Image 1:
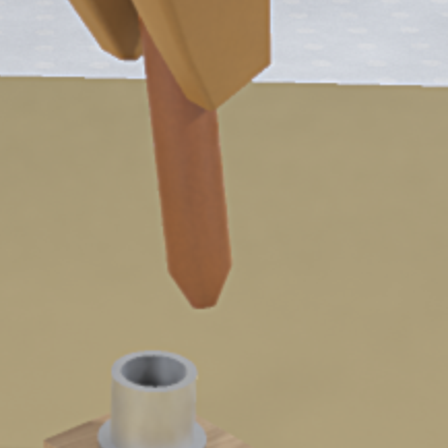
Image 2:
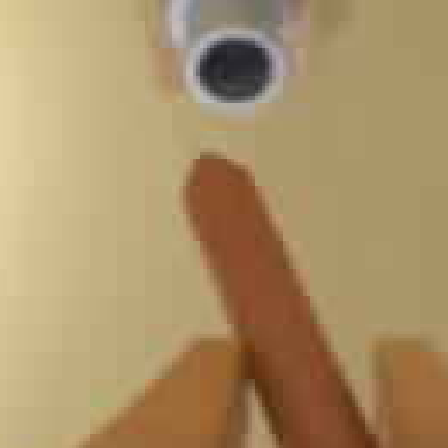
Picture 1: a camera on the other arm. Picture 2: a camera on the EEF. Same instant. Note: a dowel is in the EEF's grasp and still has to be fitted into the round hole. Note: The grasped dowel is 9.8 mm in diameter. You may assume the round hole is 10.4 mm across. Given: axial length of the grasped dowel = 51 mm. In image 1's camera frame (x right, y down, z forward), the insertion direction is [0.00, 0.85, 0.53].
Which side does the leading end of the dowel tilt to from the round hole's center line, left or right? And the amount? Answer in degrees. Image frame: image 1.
Right, 8.5 deg

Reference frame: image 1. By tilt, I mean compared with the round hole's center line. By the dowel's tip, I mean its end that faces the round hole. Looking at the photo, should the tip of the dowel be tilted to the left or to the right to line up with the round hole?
To the left.

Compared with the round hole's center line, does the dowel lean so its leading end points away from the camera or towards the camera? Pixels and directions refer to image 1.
Towards

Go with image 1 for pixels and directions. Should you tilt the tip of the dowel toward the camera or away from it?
away

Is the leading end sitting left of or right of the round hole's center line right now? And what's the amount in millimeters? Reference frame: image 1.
Right, 7.3 mm

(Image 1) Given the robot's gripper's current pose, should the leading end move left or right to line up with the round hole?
Left
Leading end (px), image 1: [204, 305]
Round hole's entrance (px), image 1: [154, 370]
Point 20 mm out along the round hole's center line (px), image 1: [157, 254]
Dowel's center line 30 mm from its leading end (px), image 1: [182, 107]
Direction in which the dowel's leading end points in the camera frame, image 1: [0.14, 0.93, 0.35]
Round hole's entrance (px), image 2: [235, 71]
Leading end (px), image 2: [206, 163]
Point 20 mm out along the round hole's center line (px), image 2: [244, 170]
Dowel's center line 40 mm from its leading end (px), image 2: [305, 396]
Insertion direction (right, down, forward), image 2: [-0.10, -0.79, 0.60]
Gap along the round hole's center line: 11.8 mm
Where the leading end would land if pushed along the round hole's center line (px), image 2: [203, 107]
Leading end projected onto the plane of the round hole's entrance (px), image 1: [200, 373]
